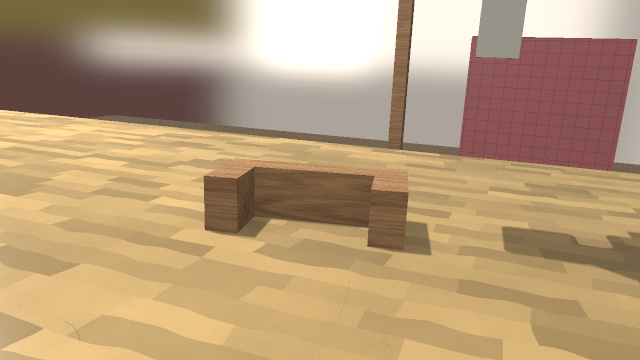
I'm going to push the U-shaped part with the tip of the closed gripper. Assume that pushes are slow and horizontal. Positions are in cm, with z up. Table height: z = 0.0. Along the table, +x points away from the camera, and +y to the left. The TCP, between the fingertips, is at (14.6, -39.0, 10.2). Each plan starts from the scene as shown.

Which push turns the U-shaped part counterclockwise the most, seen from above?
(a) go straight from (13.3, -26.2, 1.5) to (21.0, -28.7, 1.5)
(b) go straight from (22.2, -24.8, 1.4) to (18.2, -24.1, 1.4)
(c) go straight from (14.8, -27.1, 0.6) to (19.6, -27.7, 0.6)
(b)
